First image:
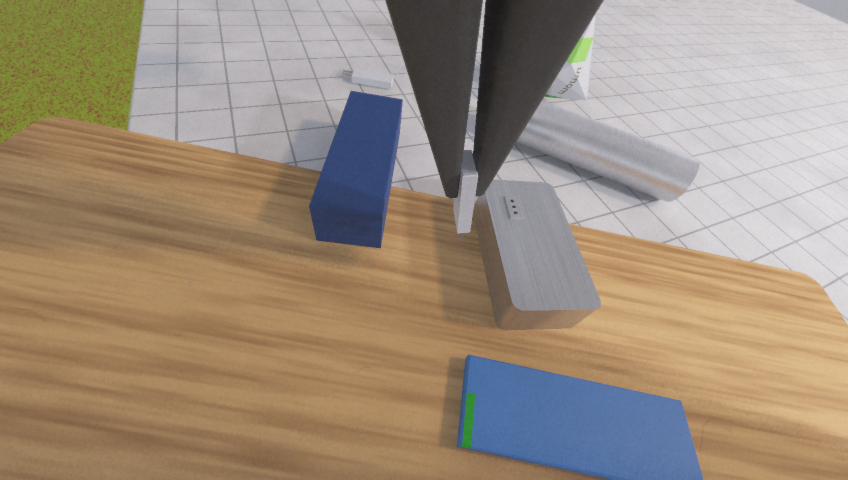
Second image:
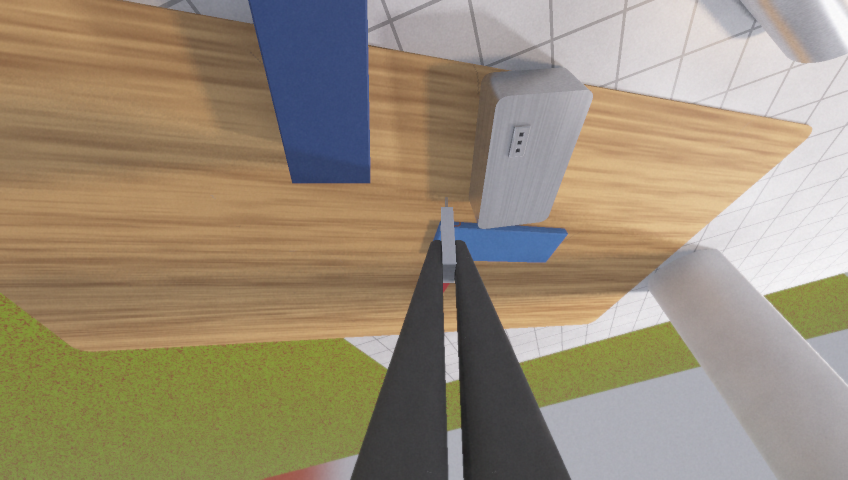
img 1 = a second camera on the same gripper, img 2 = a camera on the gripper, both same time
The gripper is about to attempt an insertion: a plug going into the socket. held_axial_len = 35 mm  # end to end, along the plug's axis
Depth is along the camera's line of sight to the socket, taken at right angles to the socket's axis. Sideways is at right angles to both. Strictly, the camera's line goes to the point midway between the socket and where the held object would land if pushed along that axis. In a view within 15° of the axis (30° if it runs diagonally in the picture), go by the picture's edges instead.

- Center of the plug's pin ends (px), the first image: (460, 232)
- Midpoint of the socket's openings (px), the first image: (514, 206)
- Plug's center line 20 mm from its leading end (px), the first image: (463, 196)
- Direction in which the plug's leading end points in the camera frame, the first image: [0.00, 0.59, 0.81]
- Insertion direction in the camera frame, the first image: [-0.16, 0.59, 0.79]
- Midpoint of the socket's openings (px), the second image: (519, 142)
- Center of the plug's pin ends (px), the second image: (446, 204)
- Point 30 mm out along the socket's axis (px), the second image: (550, 194)
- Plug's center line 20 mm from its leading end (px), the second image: (447, 241)
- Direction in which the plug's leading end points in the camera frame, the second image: [0.00, -0.75, 0.67]
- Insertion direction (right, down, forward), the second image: [-0.16, -0.74, 0.65]
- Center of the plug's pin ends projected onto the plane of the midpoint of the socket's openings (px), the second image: (442, 193)
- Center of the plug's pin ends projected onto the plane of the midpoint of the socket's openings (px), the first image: (456, 243)
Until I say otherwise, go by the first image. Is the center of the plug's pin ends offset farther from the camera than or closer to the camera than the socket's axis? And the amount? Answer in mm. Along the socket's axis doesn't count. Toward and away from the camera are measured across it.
33.0 mm closer
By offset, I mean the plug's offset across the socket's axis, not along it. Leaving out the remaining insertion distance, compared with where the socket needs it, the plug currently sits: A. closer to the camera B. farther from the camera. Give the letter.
A
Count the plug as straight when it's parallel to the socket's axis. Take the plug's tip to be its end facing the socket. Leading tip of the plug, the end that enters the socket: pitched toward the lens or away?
Away
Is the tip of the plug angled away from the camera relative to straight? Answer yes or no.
yes
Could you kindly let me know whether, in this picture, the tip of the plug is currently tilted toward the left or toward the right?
The tip is tilted toward the right.
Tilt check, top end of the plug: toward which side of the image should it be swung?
Right
